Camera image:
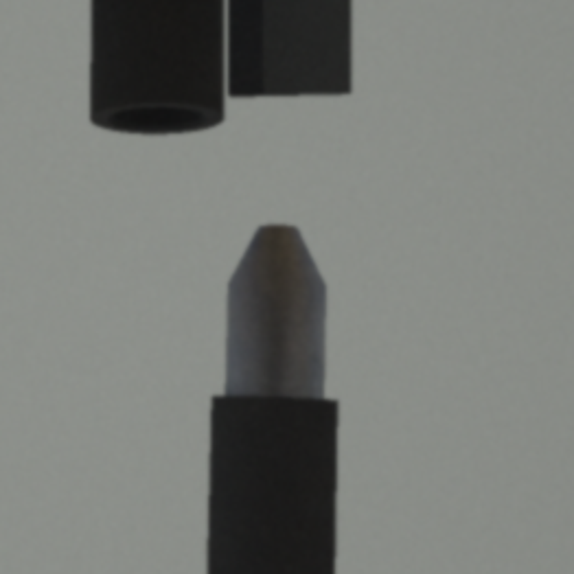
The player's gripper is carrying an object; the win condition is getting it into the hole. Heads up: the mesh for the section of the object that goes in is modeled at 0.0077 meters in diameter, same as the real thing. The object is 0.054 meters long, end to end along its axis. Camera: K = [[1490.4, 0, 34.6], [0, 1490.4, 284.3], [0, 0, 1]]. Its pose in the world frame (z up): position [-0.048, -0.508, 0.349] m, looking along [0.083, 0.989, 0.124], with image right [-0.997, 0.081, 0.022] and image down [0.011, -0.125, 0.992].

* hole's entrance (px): (157, 119)
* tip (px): (277, 227)
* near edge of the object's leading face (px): (278, 224)
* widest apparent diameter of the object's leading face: 39 px
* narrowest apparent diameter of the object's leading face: 6 px
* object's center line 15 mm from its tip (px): (273, 418)
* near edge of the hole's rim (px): (155, 108)
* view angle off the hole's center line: 76°
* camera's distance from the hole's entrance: 13.2 cm
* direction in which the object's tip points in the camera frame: [0.04, -0.99, 0.10]

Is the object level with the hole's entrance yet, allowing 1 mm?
no
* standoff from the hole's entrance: 11.4 mm
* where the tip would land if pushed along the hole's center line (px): (276, 86)

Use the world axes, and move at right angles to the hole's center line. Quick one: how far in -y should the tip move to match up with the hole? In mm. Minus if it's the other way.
-10.4

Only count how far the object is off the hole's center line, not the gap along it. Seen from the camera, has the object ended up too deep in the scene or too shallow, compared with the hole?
Too shallow

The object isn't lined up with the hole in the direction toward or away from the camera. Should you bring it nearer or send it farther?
Farther

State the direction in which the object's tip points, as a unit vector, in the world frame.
[-0.04, 0.23, -0.97]

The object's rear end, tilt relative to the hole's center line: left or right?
left

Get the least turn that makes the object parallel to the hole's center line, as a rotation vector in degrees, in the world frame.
[1, -2, 0]

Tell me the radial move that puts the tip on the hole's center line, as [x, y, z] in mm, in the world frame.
[9.5, 10.4, 2.6]
